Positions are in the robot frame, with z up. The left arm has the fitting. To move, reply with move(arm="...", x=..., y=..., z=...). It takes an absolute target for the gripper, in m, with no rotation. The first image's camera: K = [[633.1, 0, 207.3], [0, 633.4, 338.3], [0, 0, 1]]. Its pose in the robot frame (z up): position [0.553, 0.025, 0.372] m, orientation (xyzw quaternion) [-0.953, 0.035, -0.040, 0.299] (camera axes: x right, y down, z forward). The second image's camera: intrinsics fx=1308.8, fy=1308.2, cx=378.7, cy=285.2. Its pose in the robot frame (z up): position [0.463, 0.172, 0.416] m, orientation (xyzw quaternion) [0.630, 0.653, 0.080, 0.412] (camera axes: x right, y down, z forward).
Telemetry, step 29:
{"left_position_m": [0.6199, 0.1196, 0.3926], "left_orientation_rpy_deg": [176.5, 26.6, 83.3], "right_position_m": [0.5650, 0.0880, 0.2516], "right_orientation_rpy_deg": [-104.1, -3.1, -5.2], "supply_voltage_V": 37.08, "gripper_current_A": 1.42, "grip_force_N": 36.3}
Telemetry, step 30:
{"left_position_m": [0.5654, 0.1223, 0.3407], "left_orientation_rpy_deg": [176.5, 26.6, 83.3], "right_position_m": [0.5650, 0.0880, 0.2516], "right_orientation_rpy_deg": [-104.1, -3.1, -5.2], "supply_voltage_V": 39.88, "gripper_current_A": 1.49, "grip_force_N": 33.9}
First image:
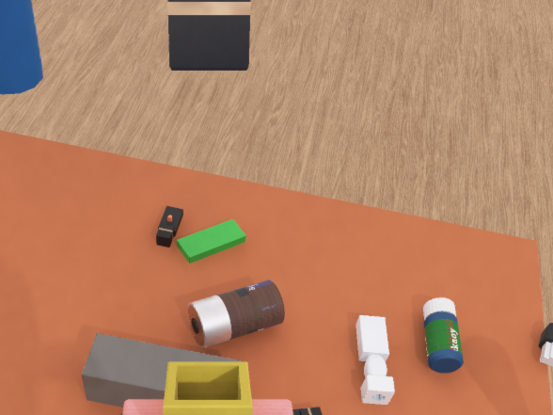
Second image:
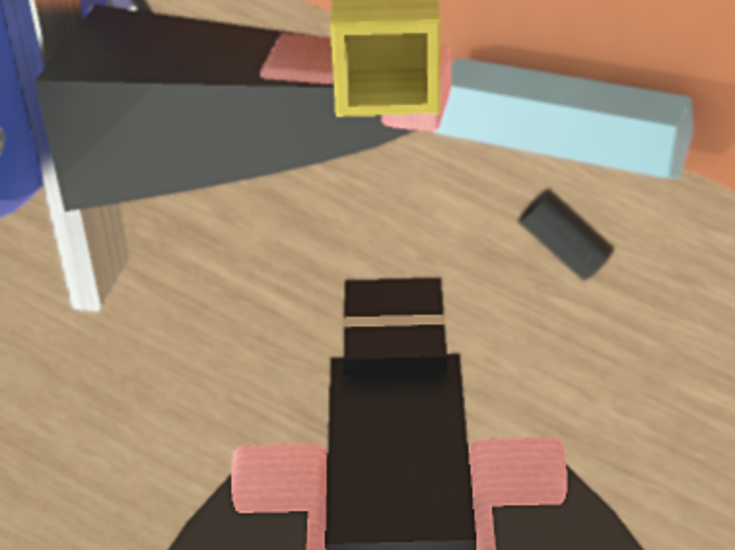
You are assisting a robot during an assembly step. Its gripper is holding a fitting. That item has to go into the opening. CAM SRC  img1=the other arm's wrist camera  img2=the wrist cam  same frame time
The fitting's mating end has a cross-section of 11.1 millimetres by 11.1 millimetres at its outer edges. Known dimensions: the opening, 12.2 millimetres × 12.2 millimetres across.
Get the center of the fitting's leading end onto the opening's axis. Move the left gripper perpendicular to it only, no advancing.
move(arm="left", x=0.5652, y=0.1223, z=0.3407)
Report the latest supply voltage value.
39.88 V
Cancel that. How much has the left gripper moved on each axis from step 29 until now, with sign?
[-0.0545, 0.0027, -0.0519]
